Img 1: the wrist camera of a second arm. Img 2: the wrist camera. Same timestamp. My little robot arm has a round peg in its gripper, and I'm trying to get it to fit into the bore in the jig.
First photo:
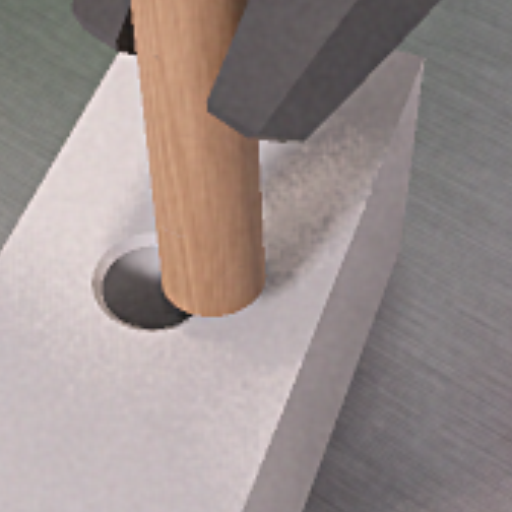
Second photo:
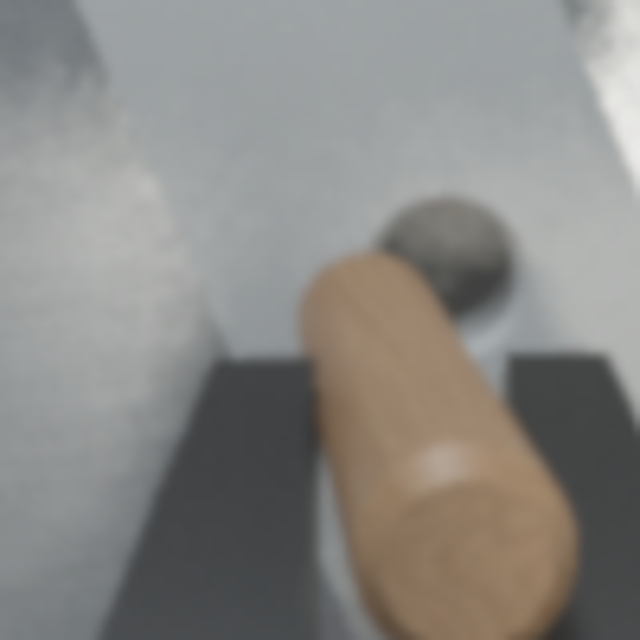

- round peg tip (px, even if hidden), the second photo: (365, 318)
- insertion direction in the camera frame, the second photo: [0.01, -0.04, 1.00]
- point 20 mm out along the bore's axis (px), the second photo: (453, 323)
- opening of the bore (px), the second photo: (446, 279)
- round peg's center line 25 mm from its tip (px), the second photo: (396, 394)
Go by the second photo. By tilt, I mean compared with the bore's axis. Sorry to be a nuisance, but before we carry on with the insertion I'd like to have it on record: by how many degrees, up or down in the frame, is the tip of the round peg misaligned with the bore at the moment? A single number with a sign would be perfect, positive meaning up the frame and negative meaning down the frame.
+2°
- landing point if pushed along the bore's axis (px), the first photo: (214, 299)
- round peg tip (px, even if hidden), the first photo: (214, 286)
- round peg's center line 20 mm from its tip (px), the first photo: (203, 154)
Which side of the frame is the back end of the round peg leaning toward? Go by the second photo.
Right
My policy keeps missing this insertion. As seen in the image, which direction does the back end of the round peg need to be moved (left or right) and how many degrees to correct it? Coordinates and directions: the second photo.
Left, 6 degrees
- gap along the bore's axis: 0.002 m
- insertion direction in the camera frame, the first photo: [0.00, 0.72, 0.69]
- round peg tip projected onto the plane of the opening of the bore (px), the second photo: (365, 313)
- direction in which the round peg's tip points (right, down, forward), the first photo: [0.06, 0.78, 0.62]
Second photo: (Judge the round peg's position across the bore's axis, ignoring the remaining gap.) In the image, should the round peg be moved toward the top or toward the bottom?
Top
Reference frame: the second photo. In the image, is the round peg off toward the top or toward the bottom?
Bottom
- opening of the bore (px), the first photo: (153, 280)
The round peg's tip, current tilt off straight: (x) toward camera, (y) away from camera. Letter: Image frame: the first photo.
x
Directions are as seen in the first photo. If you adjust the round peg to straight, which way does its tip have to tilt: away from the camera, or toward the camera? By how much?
Away from the camera, 6 degrees
